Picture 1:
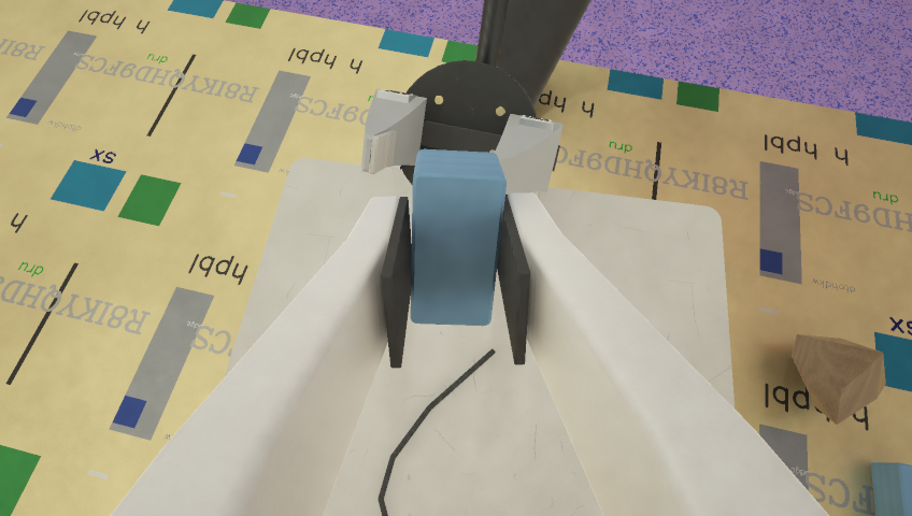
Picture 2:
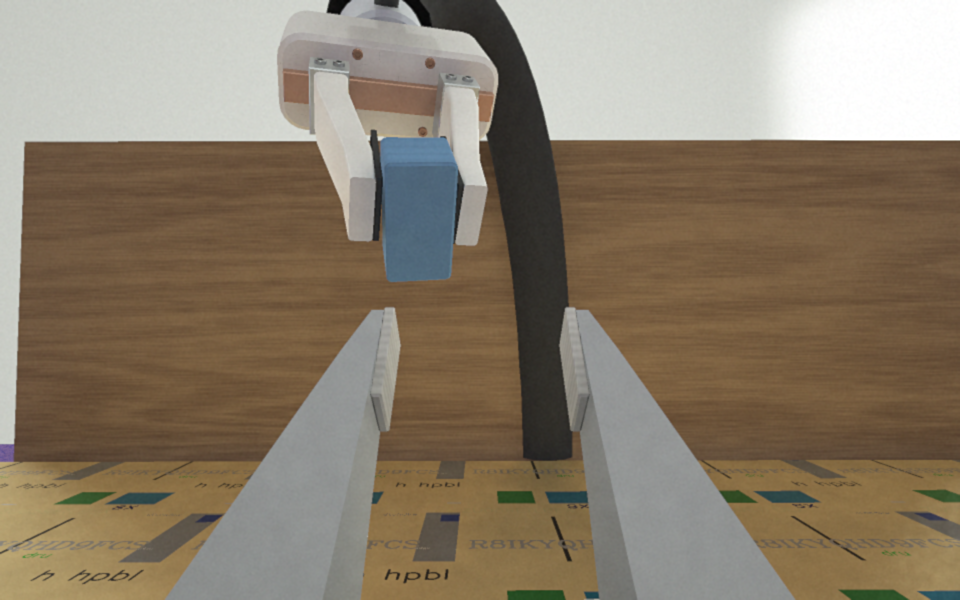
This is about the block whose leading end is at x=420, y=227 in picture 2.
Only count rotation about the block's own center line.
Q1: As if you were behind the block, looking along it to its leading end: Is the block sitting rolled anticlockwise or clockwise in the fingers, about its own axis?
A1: clockwise
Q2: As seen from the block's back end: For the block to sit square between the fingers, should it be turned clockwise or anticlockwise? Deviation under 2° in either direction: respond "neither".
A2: anticlockwise
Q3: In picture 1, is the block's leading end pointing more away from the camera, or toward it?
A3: away
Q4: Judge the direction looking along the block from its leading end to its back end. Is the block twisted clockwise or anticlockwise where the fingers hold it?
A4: anticlockwise
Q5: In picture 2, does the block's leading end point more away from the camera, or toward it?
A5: toward
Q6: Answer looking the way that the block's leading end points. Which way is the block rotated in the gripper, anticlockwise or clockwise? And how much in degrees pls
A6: 5° clockwise
